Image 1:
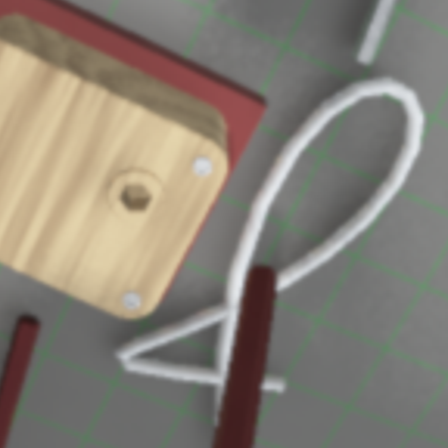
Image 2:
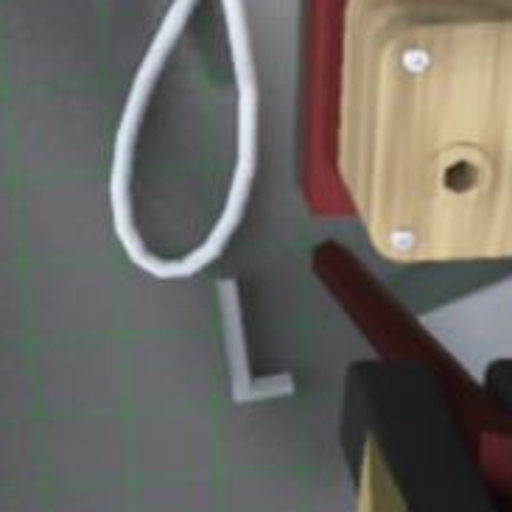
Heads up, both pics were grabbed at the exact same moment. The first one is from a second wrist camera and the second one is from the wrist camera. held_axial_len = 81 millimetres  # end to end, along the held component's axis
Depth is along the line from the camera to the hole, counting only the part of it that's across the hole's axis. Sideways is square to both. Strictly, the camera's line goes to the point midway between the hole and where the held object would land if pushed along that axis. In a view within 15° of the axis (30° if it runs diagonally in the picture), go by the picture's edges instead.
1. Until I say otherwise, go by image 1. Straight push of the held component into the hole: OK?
Not yet. Tilt the held component's back end 7.2 deg to the right and 15.9 deg nearer to the camera, pivoting on its tip. Twist it 3.1 deg anticlockwise, as seen from its back end. Shift the held component 25.9 mm to the left and 7.6 mm nearer to the camera. Then slide it straight in.
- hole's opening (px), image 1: (135, 197)
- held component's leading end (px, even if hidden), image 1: (262, 275)
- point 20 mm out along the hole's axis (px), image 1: (127, 234)
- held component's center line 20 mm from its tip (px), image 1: (250, 346)
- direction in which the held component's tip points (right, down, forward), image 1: [0.14, -0.56, 0.82]
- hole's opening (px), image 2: (461, 177)
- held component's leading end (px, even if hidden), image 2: (329, 258)
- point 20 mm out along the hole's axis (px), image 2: (500, 235)
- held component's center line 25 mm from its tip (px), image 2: (367, 301)
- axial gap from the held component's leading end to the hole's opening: 18.7 mm
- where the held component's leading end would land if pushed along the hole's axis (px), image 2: (307, 201)
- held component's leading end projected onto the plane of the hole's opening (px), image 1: (258, 238)
